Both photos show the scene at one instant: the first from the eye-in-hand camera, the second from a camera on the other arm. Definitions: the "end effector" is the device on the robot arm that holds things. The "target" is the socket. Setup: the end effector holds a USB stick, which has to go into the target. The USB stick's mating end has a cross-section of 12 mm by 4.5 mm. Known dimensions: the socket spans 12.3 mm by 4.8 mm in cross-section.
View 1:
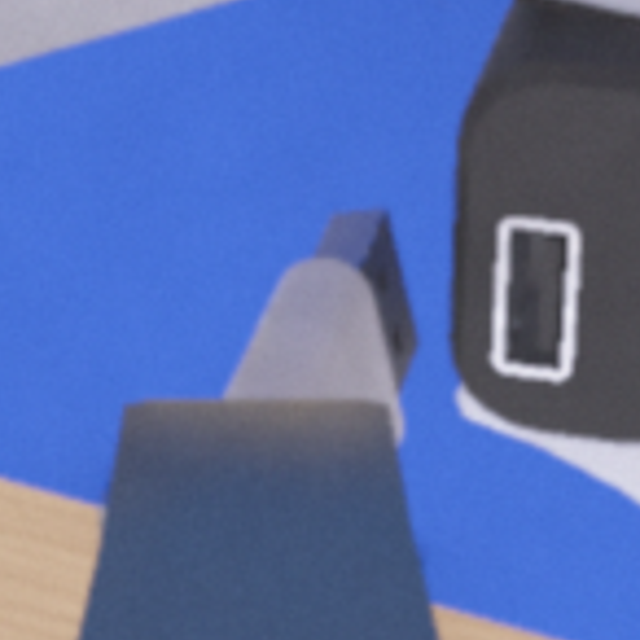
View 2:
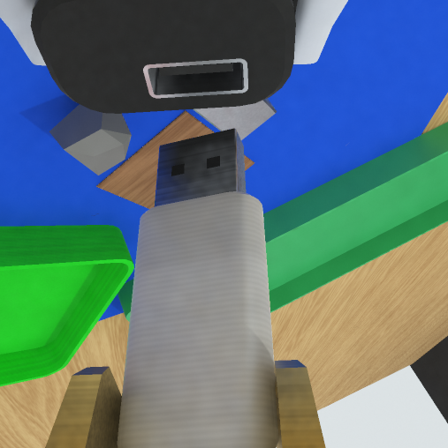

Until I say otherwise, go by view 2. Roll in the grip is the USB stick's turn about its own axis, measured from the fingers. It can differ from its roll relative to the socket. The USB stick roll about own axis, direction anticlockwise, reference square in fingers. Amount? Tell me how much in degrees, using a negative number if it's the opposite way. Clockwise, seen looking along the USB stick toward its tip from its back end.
+14
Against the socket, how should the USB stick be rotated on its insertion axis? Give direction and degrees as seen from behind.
Clockwise 14°
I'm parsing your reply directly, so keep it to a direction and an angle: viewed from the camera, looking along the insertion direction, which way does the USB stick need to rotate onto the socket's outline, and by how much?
clockwise 14°
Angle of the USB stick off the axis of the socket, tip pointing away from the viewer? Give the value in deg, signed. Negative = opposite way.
+1
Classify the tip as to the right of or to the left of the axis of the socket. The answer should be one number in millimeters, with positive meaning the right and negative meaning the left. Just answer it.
+0.9
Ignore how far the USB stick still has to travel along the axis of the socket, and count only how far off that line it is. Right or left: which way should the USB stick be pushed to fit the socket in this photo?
It should be pushed to the left.
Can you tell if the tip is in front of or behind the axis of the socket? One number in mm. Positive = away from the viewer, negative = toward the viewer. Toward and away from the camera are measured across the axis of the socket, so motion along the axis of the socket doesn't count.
+12.1
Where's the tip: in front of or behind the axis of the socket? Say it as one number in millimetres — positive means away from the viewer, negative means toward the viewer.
+12.1
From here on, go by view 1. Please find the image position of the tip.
[376, 278]
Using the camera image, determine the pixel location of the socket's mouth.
[535, 299]
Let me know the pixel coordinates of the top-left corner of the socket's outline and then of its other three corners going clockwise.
[508, 224], [571, 232], [562, 372], [501, 364]
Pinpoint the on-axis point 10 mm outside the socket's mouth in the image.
[512, 365]
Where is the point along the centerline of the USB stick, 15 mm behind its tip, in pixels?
[334, 378]
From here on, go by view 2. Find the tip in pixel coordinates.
[201, 145]
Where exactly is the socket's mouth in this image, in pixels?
[196, 79]
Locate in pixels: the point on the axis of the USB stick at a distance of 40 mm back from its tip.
[196, 442]
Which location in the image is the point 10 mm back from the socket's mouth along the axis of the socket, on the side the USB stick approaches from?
[195, 136]
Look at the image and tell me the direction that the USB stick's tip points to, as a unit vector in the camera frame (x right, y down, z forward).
[-0.02, -0.81, 0.59]
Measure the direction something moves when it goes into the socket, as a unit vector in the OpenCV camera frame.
[-0.01, -0.81, 0.58]
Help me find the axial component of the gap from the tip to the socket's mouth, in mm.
1.1 mm
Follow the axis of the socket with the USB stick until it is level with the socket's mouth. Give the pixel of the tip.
[201, 139]
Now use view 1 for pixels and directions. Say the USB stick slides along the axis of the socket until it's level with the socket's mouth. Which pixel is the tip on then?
[379, 271]
